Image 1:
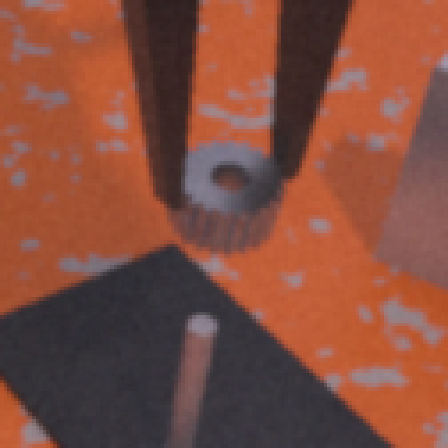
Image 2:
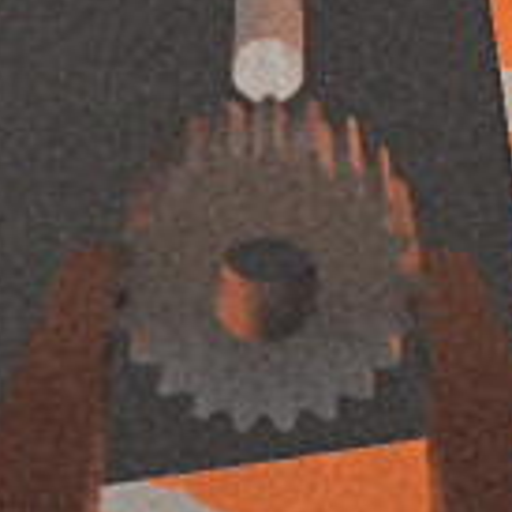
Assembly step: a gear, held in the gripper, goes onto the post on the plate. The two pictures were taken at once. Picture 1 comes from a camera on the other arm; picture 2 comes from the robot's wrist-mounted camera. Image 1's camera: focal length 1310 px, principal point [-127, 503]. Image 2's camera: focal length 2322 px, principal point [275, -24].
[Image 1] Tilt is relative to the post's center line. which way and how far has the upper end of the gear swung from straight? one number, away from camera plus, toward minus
-4°
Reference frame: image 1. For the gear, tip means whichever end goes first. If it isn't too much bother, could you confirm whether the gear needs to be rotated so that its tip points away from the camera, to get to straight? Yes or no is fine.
No
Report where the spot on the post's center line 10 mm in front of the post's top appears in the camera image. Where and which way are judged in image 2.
[268, 124]
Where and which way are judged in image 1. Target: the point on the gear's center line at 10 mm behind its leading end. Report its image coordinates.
[230, 178]
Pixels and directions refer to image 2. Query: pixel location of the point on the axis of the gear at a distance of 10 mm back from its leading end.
[266, 287]
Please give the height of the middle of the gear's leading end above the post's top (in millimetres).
26.9 mm
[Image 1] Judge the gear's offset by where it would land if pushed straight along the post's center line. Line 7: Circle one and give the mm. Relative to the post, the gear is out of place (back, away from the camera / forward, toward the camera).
Back, away from the camera, 0.7 mm
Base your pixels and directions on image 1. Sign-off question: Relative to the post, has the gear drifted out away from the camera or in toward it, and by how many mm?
Out away from the camera, 0.7 mm
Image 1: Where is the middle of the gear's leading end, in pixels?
[219, 217]
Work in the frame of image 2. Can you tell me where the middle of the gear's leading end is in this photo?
[267, 232]
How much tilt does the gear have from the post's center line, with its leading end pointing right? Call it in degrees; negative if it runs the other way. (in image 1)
-3
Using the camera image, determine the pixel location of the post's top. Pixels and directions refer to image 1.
[202, 323]
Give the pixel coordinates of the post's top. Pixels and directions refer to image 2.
[268, 73]
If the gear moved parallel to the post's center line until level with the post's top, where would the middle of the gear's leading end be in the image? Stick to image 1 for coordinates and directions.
[200, 320]
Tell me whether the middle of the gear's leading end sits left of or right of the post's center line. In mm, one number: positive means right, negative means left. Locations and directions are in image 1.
-0.5
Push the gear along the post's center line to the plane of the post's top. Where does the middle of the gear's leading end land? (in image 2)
[268, 83]
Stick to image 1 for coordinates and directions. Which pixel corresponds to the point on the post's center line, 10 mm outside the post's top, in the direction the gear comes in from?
[209, 287]
